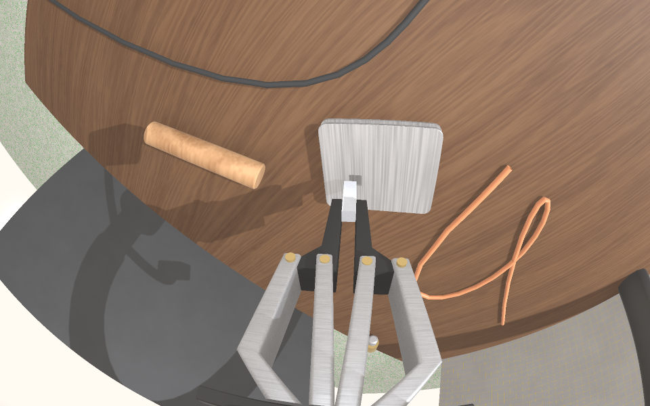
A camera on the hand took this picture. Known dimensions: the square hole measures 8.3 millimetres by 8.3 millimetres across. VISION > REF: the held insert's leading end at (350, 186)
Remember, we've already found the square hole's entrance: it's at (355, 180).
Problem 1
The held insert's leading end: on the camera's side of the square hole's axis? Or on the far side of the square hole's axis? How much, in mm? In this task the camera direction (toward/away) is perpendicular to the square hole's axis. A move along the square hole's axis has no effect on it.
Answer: Far side, 2.1 mm

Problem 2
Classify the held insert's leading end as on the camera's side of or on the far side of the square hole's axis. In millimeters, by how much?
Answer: Far side, 2.1 mm

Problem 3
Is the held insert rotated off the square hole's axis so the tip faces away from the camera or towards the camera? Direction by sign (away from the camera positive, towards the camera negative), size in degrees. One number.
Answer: 4

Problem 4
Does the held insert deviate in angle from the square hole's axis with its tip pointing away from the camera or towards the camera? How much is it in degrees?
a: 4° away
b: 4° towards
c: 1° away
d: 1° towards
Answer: a

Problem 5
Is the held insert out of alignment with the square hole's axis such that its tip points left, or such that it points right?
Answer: Left

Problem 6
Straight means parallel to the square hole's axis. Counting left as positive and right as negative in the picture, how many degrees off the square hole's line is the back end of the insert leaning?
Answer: -6°

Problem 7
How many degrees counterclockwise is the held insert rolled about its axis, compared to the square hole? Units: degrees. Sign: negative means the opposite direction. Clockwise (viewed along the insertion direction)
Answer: -3

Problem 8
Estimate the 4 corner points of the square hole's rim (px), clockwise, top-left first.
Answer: (348, 174), (361, 175), (361, 185), (349, 185)

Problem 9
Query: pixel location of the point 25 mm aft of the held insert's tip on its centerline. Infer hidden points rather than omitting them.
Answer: (349, 211)

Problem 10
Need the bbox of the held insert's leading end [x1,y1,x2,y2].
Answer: [343, 180, 356, 191]

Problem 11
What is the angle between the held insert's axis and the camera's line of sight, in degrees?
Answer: 35°

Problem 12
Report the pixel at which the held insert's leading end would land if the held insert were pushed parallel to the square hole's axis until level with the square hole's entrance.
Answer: (351, 182)

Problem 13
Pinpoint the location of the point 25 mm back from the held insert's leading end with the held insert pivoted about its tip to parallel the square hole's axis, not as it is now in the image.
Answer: (343, 212)
